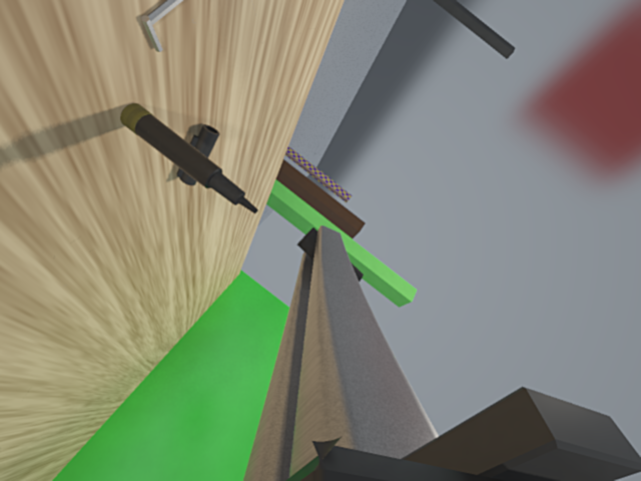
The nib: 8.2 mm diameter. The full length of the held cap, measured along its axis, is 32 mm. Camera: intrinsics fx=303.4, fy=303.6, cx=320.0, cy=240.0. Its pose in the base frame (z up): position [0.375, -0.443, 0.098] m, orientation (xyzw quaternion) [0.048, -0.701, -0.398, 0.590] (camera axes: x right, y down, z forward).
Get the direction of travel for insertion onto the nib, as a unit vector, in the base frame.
[0.00, 0.00, -1.00]
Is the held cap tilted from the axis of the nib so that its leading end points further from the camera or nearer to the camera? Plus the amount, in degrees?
nearer, 3°
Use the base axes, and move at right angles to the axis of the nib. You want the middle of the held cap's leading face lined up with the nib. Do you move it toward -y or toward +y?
+y
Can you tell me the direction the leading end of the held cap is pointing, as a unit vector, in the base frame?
[0.00, -0.11, -0.99]
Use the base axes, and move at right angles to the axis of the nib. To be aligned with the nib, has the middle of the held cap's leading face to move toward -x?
no
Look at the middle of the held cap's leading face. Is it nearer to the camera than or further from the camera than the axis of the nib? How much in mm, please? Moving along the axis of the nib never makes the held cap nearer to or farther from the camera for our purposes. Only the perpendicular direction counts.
further, 5.6 mm
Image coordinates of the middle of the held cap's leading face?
(304, 235)
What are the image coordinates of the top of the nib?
(256, 211)
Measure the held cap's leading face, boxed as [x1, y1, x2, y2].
[296, 226, 313, 244]
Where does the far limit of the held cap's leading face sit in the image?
(304, 235)
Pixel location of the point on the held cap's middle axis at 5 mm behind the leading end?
(312, 243)
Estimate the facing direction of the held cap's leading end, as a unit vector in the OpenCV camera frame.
[-0.73, -0.68, -0.07]
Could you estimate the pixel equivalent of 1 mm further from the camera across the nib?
0.5
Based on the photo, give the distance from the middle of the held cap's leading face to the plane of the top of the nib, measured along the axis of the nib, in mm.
23.0 mm
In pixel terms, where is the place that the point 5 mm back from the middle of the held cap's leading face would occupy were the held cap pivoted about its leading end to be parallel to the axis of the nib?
(313, 242)
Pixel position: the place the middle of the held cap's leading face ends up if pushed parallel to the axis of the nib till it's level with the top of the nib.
(265, 205)
